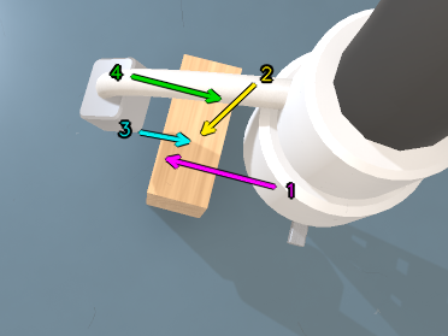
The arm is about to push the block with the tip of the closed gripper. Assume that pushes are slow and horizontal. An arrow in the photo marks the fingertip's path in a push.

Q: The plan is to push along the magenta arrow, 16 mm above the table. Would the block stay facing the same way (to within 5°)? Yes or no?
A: No
